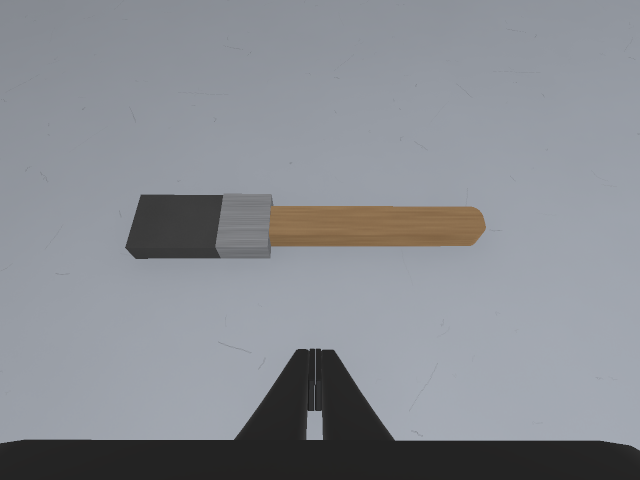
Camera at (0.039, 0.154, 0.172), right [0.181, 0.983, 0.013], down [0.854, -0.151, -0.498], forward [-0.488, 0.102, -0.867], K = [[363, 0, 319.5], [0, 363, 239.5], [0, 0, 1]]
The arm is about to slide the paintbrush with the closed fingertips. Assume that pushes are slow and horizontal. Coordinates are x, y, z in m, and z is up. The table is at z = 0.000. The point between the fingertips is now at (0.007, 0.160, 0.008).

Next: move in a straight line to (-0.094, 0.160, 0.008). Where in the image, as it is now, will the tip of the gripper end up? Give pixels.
(283, 182)

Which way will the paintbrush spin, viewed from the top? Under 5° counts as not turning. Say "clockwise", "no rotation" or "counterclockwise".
counterclockwise

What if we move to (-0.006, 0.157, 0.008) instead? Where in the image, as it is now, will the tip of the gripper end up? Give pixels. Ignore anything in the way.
(302, 334)

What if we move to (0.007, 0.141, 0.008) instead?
(270, 369)
